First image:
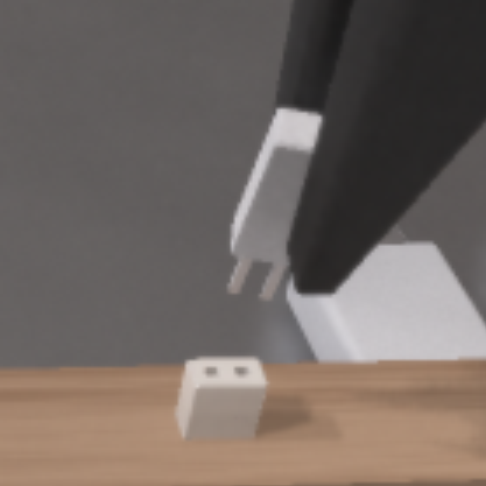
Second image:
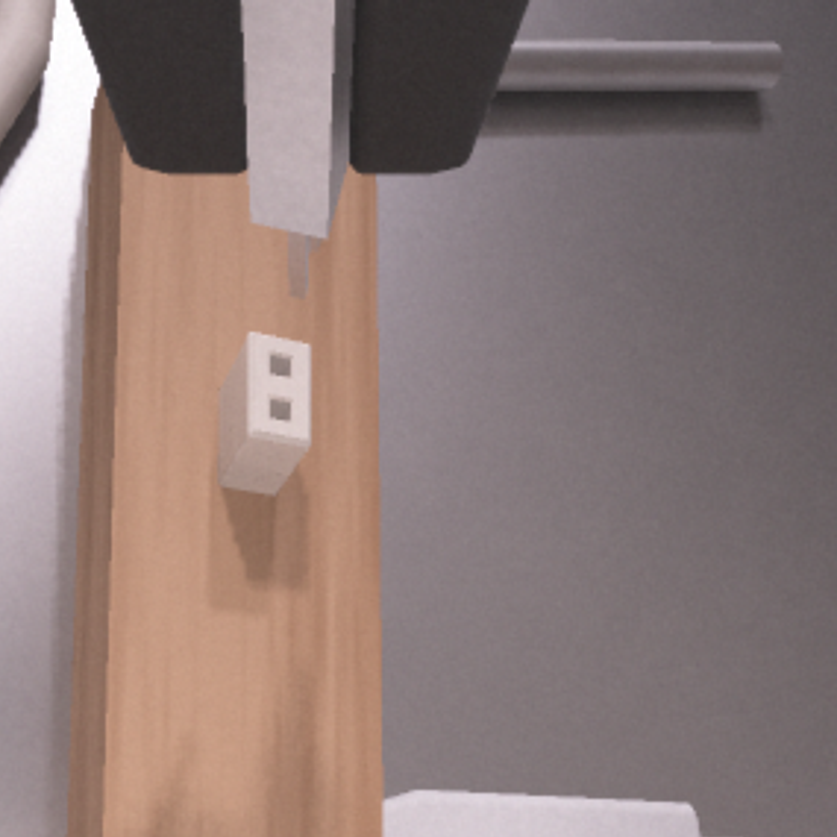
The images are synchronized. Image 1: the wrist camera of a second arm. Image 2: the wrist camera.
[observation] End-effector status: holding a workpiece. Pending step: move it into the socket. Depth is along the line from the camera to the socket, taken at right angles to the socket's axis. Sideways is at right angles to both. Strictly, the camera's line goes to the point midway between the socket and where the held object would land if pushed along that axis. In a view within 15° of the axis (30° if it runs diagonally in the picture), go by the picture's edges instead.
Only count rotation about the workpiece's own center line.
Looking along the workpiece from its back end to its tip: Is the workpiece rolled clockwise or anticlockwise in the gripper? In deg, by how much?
14° clockwise

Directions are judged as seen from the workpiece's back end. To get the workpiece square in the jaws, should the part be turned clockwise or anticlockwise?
Anticlockwise

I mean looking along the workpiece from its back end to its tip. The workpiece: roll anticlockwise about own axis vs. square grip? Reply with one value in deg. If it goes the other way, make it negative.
-14

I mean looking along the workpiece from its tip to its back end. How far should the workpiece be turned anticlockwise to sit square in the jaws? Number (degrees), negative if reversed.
-14

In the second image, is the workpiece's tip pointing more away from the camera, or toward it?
Away
